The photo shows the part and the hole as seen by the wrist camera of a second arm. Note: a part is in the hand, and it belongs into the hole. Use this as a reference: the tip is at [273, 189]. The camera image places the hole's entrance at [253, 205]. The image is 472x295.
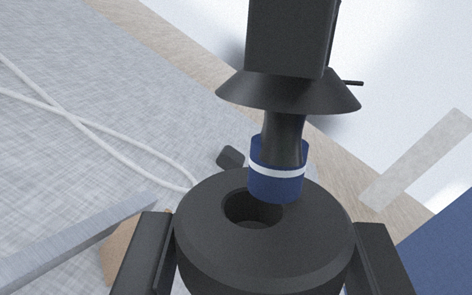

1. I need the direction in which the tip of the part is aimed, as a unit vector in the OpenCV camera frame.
[-0.06, 0.93, 0.37]

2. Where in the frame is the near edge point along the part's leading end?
[273, 203]

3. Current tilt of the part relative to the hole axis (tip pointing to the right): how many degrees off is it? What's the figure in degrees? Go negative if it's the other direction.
-1

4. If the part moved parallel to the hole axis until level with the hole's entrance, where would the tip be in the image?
[273, 192]

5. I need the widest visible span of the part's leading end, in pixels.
52

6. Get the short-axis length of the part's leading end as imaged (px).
25

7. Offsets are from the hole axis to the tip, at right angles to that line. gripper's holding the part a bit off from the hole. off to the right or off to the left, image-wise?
to the right

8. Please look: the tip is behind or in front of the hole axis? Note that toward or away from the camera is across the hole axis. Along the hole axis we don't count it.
behind

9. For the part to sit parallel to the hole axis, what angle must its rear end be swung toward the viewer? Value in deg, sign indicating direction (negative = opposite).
6

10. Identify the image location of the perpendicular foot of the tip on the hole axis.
[253, 203]

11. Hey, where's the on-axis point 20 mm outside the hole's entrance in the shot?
[257, 152]

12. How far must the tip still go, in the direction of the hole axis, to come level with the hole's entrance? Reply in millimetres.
1.0 mm

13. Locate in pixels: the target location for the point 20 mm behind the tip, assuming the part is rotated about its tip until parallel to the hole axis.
[279, 138]

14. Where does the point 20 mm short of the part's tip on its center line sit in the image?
[280, 136]
